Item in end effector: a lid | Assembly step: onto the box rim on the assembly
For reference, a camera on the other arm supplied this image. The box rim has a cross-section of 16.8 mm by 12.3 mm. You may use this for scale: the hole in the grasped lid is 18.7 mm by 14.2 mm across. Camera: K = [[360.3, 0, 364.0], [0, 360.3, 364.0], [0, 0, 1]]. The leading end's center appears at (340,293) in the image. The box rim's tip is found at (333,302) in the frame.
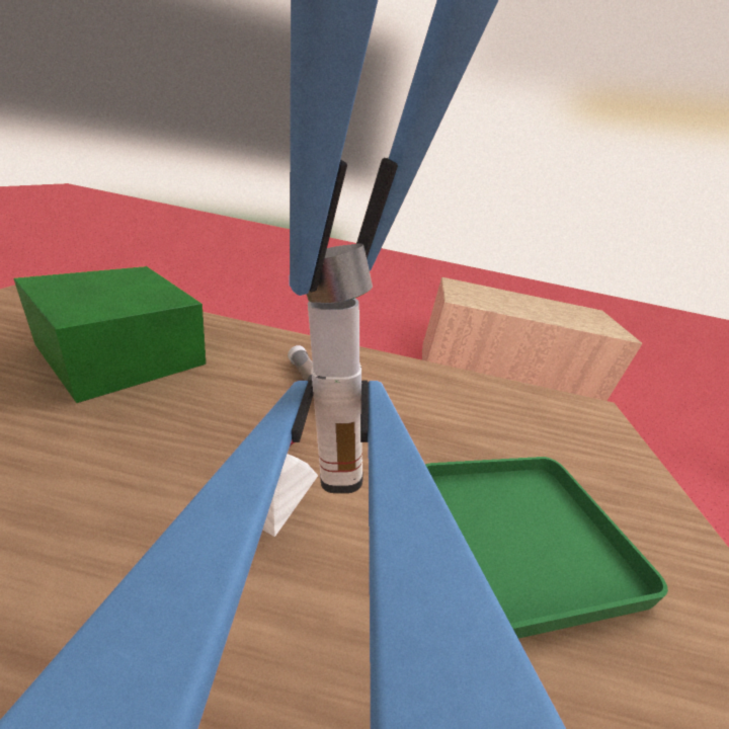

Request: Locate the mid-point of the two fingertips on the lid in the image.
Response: (333,281)
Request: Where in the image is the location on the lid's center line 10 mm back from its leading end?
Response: (331,261)
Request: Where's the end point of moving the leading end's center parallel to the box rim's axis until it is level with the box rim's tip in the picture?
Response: (340,306)
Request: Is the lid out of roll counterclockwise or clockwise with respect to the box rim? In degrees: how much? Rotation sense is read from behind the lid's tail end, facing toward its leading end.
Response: clockwise, 39.2 degrees
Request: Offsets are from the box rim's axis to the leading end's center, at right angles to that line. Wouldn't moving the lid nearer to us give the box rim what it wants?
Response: No
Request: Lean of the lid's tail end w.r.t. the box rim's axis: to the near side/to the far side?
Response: far side
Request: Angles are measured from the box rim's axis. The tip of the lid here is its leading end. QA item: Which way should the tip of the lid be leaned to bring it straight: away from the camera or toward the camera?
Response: The tip should be leaned 4.8° away from the camera.
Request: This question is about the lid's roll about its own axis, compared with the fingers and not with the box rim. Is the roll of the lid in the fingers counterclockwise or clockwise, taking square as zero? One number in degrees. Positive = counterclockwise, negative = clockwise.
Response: -1.4
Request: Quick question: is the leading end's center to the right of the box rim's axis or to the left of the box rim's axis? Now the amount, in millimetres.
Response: right, 2.2 mm
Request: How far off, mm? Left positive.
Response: -2.2 mm
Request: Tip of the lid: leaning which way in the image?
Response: Right
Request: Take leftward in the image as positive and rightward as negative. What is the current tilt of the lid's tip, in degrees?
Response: -12.4°
